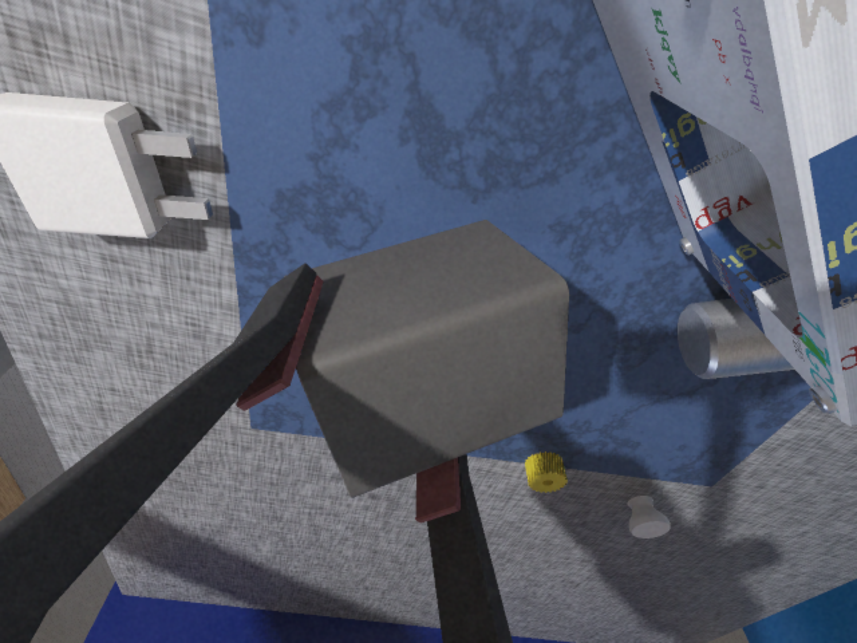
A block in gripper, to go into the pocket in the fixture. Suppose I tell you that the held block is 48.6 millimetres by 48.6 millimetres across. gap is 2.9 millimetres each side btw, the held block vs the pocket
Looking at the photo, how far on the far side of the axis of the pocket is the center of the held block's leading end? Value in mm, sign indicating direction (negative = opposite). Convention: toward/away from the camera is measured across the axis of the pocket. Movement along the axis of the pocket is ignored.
4.8
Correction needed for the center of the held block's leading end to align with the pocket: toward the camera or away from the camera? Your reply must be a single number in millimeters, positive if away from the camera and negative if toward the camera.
-4.8
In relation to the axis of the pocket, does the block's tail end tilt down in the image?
No
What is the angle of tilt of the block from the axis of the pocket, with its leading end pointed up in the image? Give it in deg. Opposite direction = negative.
-8
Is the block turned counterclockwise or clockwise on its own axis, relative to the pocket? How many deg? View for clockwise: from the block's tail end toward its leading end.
Clockwise, 1 degree
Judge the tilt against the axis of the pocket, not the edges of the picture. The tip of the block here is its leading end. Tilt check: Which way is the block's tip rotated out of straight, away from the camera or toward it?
The tip is rotated 34° away from the camera.
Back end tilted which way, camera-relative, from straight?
Toward the camera.
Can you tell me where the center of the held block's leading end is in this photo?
x=521, y=314
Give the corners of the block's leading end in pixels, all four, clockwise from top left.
x=483, y=215, x=571, y=281, x=563, y=422, x=491, y=334
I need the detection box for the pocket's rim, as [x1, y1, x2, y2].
[644, 85, 806, 348]
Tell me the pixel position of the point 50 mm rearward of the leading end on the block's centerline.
x=366, y=366
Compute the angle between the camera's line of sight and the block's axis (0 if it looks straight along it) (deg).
67 degrees
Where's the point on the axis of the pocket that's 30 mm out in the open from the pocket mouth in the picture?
x=604, y=267
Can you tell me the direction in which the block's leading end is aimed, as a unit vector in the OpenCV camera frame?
[0.94, -0.30, 0.19]
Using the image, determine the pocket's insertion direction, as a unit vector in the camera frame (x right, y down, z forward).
[0.81, -0.44, -0.38]
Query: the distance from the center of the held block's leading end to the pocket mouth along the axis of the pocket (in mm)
57.4 mm
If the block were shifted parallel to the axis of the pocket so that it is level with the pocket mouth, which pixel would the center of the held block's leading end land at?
x=718, y=216
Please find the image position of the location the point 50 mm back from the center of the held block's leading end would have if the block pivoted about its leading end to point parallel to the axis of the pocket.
x=395, y=378
